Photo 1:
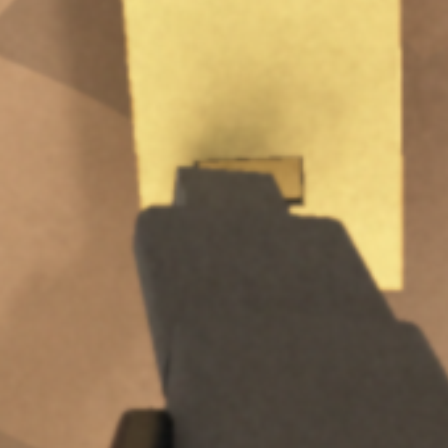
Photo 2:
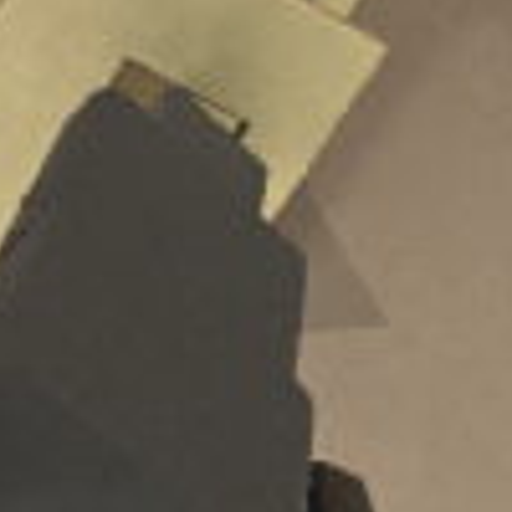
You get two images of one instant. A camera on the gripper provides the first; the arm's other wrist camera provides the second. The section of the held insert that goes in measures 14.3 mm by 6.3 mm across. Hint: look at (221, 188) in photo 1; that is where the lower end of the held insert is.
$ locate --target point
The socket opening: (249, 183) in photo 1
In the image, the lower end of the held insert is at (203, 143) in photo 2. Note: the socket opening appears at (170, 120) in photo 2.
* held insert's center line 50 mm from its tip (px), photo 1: (280, 345)
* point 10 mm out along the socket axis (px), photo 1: (247, 210)
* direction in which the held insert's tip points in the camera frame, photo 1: [-0.20, -0.49, 0.85]
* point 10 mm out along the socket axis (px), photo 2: (175, 157)
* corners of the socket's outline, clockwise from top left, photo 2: (127, 62), (246, 125), (212, 177), (94, 115)
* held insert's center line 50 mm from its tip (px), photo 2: (149, 322)
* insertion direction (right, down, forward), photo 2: [-0.02, -0.50, 0.87]
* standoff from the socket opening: 0.0015 m
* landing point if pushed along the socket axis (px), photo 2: (202, 138)
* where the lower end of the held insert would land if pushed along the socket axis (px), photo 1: (221, 184)
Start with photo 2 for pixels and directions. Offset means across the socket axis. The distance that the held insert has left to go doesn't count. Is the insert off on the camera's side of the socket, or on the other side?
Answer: the other side
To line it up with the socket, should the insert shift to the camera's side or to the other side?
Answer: the camera's side
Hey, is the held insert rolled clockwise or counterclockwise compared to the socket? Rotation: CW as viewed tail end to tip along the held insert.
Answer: clockwise
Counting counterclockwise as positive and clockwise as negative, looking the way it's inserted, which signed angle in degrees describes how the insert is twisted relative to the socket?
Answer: -12°
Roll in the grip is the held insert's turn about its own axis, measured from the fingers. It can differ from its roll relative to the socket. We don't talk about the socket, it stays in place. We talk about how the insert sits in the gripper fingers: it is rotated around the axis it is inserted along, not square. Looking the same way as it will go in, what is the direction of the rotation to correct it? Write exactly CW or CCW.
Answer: CCW
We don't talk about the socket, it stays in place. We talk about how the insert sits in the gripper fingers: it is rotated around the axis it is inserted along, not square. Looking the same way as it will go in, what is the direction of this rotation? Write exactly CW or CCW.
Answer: CW
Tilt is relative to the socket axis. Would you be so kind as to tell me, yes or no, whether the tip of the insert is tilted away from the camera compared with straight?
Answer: Yes
